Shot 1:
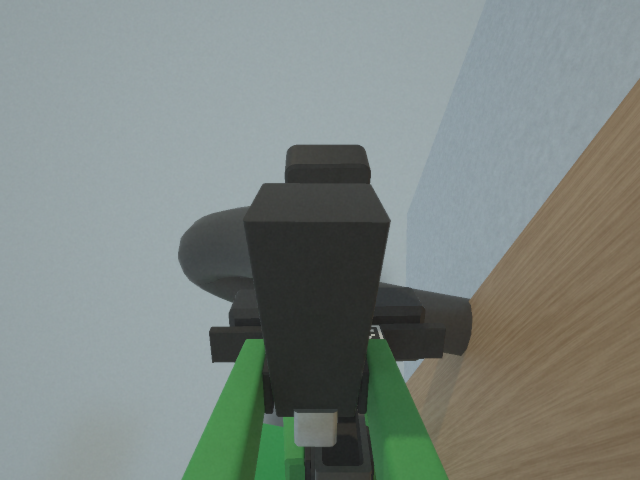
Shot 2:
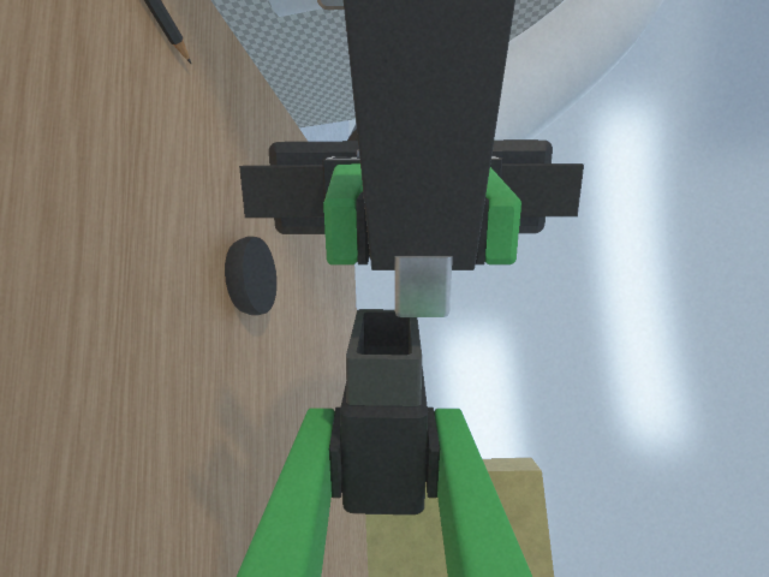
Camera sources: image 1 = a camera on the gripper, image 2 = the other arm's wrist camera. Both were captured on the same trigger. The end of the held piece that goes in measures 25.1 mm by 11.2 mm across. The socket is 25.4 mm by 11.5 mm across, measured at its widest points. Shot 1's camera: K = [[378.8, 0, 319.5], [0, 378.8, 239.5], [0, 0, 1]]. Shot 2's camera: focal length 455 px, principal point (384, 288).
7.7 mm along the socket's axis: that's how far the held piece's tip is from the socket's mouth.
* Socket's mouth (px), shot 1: (340, 426)
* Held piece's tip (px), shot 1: (315, 410)
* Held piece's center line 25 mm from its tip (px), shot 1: (316, 340)
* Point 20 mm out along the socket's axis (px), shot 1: (342, 375)
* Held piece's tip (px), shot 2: (419, 297)
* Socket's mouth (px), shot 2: (385, 330)
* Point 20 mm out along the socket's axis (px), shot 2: (385, 244)
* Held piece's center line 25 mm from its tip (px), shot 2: (421, 184)
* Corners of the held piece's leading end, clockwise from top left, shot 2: (395, 281), (438, 281), (449, 317), (396, 317)
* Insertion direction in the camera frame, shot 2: [0.00, 0.96, 0.29]
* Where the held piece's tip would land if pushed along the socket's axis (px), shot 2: (418, 329)
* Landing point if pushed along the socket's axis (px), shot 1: (315, 429)

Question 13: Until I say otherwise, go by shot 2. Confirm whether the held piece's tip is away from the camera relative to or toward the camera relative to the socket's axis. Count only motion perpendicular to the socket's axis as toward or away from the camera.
Away

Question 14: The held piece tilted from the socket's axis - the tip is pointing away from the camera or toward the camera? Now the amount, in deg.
1° away

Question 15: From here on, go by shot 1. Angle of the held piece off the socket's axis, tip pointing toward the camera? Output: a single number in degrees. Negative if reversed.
+1

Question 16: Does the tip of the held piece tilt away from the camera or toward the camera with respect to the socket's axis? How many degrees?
1° toward

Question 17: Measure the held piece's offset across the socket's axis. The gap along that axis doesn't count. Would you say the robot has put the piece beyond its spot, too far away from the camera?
No

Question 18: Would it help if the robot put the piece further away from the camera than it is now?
Yes
